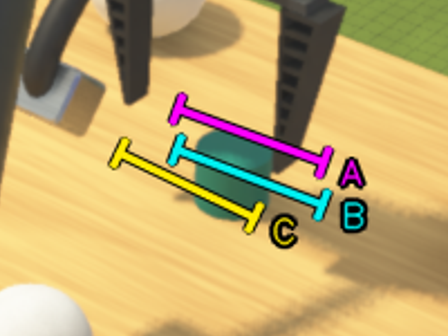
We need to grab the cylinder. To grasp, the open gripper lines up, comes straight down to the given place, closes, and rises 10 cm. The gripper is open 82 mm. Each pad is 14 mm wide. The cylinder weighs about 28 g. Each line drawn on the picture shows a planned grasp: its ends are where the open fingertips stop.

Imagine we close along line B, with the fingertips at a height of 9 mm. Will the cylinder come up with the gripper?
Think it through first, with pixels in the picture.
Open fingertips: (176, 149) and (322, 204)
Way in: clear.
The fingers overlap it by 21 mm from their tips.
Width at the pads: 36 mm
Once gripped, the pads press on it about 5° from head-on.
Weight: about 28 g
Center of mass: (232, 173), 10 mm horizontally from the middle of where it's gripped
The pads can hold that.
Answer: Yes.
